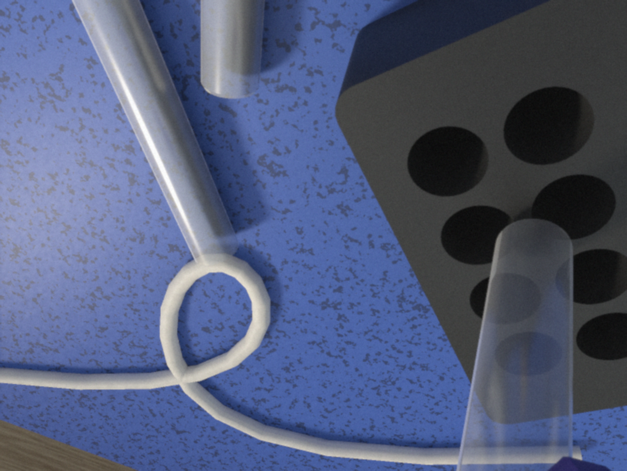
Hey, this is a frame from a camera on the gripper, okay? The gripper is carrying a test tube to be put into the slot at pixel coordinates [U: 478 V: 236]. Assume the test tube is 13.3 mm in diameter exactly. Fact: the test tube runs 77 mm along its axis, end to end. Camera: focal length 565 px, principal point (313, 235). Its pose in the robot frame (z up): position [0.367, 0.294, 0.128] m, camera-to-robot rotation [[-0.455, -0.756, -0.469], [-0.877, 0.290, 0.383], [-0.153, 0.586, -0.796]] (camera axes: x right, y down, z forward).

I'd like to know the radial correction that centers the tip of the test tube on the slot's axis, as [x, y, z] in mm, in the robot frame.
[3.9, 8.9, 0.0]
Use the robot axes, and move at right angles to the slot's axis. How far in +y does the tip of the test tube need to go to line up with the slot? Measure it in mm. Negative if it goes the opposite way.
9
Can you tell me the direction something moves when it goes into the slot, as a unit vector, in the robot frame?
[0.00, 0.00, -1.00]
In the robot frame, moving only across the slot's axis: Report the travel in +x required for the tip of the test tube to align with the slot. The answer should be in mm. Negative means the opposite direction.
4
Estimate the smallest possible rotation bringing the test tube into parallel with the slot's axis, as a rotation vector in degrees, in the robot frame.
[10, -4, 0]
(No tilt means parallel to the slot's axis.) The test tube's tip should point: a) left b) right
a
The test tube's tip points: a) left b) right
b
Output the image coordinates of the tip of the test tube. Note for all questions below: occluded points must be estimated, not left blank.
(533, 245)
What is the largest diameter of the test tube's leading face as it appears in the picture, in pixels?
69
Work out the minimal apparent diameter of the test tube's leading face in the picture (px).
52
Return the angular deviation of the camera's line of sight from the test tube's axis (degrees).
36
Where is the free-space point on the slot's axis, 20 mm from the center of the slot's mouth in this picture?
(487, 307)
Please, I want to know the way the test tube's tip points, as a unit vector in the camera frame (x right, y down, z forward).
[0.34, -0.57, 0.74]
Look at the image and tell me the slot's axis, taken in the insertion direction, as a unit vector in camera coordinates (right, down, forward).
[0.15, -0.59, 0.80]
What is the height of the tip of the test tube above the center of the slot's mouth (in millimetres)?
2
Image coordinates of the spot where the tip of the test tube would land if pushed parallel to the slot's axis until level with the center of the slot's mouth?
(531, 237)
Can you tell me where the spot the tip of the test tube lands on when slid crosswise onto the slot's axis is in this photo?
(479, 243)
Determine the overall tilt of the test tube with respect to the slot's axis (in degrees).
11
